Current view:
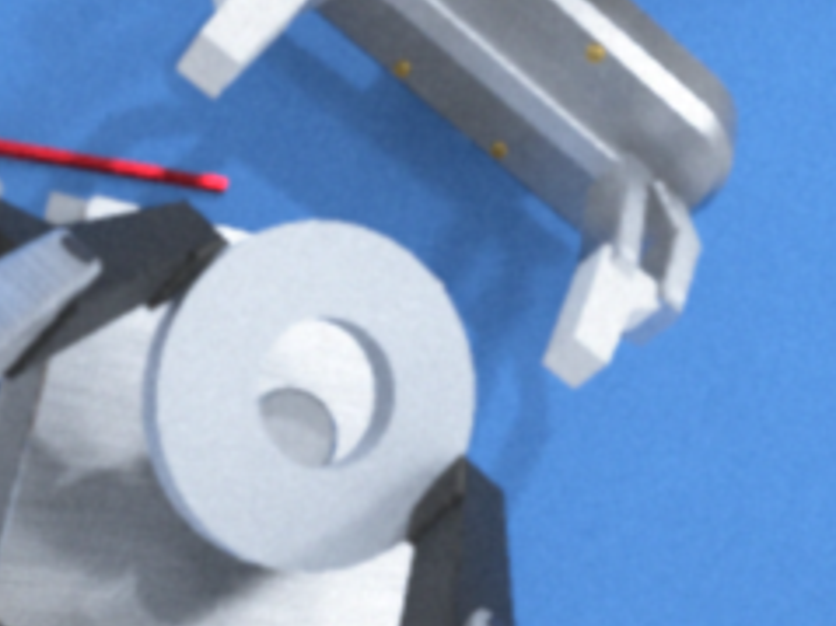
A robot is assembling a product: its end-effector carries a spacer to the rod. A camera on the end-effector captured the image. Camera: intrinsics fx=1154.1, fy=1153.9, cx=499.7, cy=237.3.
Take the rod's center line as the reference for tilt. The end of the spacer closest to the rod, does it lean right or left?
It leans left.
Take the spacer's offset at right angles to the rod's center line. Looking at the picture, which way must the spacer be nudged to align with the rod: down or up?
Down
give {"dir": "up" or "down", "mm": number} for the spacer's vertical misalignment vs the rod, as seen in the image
{"dir": "up", "mm": 4.9}
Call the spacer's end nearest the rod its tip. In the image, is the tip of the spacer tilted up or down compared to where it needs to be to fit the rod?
up
